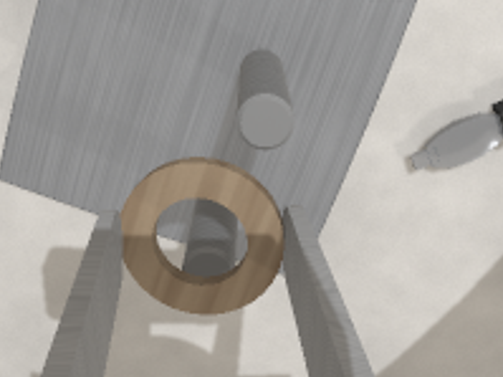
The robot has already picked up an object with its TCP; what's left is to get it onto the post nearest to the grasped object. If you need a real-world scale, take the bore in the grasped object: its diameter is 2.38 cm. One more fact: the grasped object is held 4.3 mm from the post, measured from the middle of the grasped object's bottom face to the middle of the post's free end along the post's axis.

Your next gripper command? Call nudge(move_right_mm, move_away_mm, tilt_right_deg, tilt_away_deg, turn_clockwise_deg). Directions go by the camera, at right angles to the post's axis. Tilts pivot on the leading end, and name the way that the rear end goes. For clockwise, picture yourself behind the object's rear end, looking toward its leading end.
nudge(2.9, 13.2, 6, 2, 0)
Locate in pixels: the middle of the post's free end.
[208, 272]
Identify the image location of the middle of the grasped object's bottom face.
[202, 235]
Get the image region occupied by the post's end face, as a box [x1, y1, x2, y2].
[186, 252, 230, 291]
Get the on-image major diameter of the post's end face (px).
45
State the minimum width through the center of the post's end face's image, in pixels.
38
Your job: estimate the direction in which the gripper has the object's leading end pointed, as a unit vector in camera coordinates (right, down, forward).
[0.16, -0.26, 0.95]
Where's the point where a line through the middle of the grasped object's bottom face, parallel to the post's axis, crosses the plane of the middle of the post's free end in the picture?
[203, 227]
